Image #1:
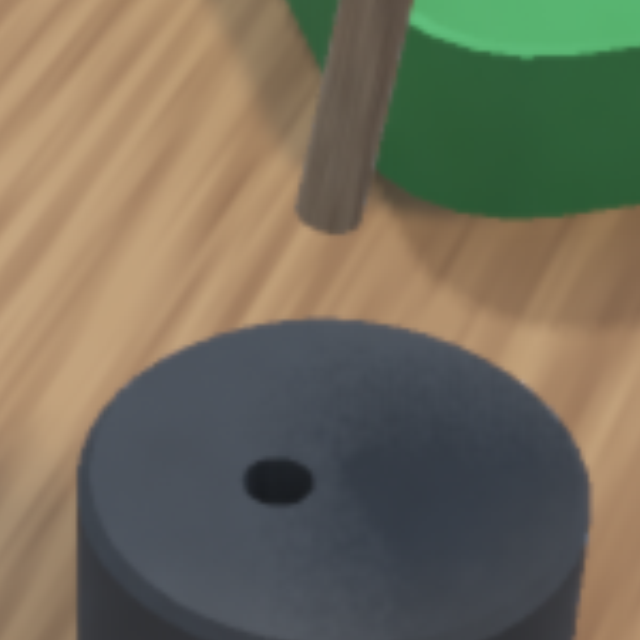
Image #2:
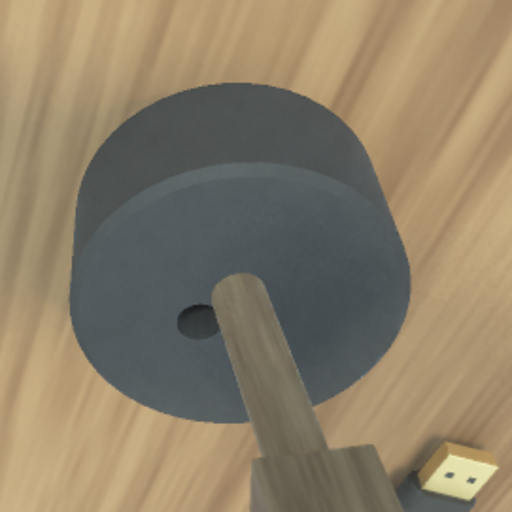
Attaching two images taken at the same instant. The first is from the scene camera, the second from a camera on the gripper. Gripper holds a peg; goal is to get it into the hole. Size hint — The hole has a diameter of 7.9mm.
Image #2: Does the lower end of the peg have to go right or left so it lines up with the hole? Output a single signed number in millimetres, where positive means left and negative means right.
6.3
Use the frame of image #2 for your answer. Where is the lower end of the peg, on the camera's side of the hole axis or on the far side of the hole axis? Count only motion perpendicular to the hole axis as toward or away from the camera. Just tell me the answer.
camera's side
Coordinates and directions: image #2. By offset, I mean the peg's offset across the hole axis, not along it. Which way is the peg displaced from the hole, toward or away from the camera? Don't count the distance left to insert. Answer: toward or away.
toward
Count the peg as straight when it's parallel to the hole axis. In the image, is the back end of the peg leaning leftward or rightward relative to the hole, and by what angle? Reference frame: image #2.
Rightward, 7°
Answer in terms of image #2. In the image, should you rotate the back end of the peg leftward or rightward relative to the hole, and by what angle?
Leftward, 7°
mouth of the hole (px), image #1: (278, 481)
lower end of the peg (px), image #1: (328, 212)
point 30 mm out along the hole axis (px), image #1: (287, 265)
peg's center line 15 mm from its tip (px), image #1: (353, 102)
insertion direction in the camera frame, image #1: [-0.05, 0.72, 0.69]
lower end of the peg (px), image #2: (238, 294)
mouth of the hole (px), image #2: (199, 322)
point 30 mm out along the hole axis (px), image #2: (211, 452)
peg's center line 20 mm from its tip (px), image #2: (273, 394)
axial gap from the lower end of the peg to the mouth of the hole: 20.4 mm
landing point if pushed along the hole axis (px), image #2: (226, 214)
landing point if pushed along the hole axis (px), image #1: (320, 355)
